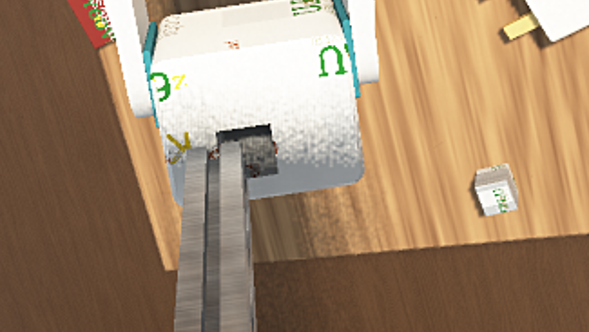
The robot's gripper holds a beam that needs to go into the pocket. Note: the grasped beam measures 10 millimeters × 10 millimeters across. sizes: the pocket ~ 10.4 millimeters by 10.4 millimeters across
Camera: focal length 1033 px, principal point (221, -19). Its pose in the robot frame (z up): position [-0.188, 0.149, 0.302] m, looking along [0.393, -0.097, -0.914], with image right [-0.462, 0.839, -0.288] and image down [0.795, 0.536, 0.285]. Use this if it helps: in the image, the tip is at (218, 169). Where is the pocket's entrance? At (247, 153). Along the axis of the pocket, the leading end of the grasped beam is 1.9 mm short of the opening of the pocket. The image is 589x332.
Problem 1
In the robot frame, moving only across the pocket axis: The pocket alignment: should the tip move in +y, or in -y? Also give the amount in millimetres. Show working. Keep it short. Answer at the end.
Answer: Move right ≈ 5.5 mm, along [-0.48, 0.83, -0.29]
Move away from the camera ≈ -2.3 mm, along [0.86, 0.51, 0.02]
y: 5.5 × 0.83 + -2.3 × 0.51 = 3.4 mm
=> +y, 3.4 mm

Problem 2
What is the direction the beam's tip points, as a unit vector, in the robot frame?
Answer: [0.17, -0.24, -0.96]

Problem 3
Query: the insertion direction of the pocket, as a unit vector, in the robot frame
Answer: [0.16, -0.24, -0.96]

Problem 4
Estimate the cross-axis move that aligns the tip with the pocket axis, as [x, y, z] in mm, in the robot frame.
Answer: [-4.6, 3.4, -1.6]

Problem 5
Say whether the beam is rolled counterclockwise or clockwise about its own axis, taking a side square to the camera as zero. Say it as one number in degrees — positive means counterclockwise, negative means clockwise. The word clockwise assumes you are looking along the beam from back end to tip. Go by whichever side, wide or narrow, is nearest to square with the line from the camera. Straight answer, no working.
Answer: +10

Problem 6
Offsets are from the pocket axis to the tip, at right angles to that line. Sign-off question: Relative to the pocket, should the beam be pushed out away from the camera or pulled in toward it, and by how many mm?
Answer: In toward the camera, 2.3 mm

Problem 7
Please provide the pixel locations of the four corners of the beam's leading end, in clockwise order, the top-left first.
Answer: (186, 148), (240, 140), (248, 189), (196, 197)

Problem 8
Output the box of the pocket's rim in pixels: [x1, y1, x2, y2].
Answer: [215, 123, 278, 182]

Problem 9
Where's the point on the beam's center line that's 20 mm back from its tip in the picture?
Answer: (217, 222)

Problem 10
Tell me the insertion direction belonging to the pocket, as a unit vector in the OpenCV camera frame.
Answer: [0.00, -0.27, 0.96]

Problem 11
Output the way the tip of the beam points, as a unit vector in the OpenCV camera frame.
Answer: [0.00, -0.27, 0.96]

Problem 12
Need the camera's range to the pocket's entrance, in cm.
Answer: 19.6 cm

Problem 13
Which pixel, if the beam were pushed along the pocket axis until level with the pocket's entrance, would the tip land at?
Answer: (218, 164)

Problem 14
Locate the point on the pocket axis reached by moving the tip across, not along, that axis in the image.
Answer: (247, 157)
